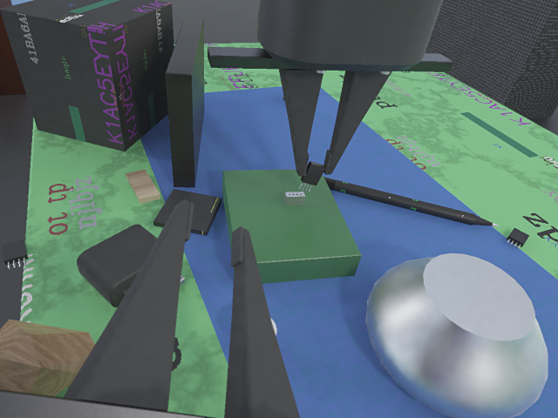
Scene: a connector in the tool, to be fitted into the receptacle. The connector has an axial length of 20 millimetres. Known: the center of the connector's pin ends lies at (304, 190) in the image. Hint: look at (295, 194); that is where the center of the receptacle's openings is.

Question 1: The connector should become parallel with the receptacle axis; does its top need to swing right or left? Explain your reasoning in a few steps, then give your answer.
Lower end at (304, 190)
20 mm back along its center line: (317, 164)
If it were straight, that would be at (309, 164)
The difference has a component of 8.5 px right
At about 1.59 px/mm, that's 8.5 / 1.59 = 5.3 mm
Its top leans asin(5.3 / 20) = 15° that way, so its lower end points left
Final answer: left
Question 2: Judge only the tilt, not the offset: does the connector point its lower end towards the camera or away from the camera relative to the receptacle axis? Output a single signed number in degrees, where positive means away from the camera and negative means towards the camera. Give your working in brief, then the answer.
Lower end at (304, 190)
20 mm back along its center line: (317, 164)
If it were straight, that would be at (309, 164)
The difference has a component of 3.6 px away from the camera
At about 0.85 px/mm, that's 3.6 / 0.85 = 4.2 mm
Its top leans asin(4.2 / 20) = 12° that way, so its lower end points towards the camera
Final answer: -12
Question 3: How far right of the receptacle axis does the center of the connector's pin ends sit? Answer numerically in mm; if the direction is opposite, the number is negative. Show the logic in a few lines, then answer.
Lower end at (304, 190), receptacle at (295, 194)
Gap along the axis ≈ 2.9 mm
Pushed straight in, it lands at (303, 193)
Its miss has a component of 8.2 px right
Scale that way ≈ 1.51 px/mm
Offset = 8.2 / 1.51 = 5.4 mm
Final answer: 5.4
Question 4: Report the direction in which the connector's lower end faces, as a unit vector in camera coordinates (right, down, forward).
[-0.40, 0.80, 0.45]
